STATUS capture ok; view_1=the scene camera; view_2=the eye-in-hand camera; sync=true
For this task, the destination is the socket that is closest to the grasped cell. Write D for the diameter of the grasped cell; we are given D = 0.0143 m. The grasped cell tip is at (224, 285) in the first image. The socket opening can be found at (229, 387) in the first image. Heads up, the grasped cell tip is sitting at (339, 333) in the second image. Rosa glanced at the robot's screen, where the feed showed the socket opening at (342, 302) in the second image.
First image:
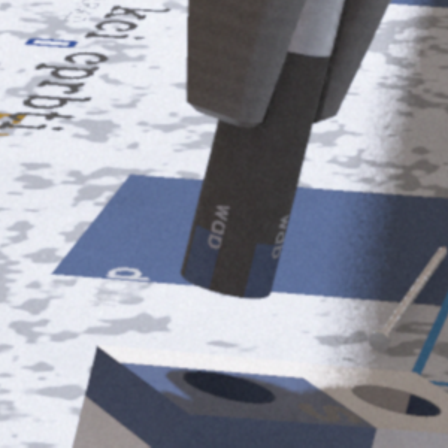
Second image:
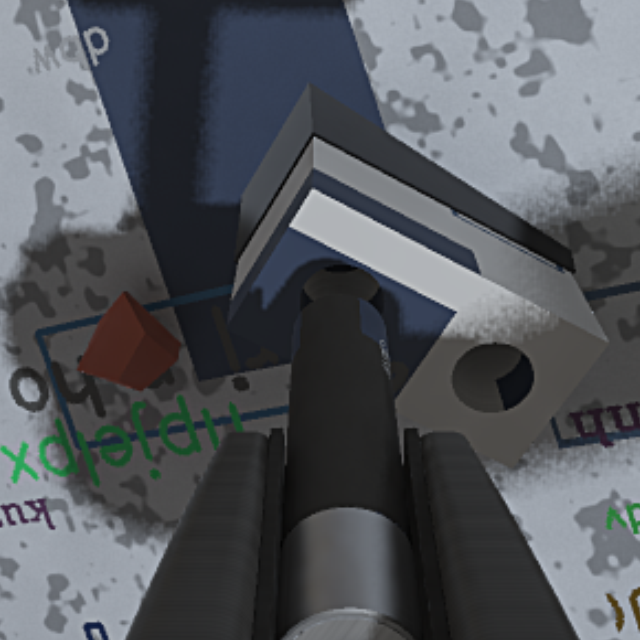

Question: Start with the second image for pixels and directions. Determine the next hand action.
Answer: Move the grasped cell 0.6 mm to the right and 4.6 mm away from the viewer. Then guide it straight in.
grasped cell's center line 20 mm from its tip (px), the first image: (255, 160)
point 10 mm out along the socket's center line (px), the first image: (244, 324)
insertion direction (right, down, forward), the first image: [-0.24, 0.97, 0.10]
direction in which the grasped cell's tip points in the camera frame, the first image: [-0.24, 0.97, 0.10]
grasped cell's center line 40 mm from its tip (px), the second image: (347, 572)
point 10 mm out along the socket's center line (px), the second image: (343, 338)
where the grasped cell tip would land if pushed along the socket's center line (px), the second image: (337, 279)
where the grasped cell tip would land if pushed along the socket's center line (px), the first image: (202, 377)
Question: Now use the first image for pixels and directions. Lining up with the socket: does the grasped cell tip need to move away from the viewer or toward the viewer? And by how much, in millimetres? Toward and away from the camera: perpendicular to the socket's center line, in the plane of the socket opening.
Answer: toward, 1.5 mm
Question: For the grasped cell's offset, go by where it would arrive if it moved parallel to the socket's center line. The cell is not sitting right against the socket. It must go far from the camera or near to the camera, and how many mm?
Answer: Near to the camera, by 1.5 mm.
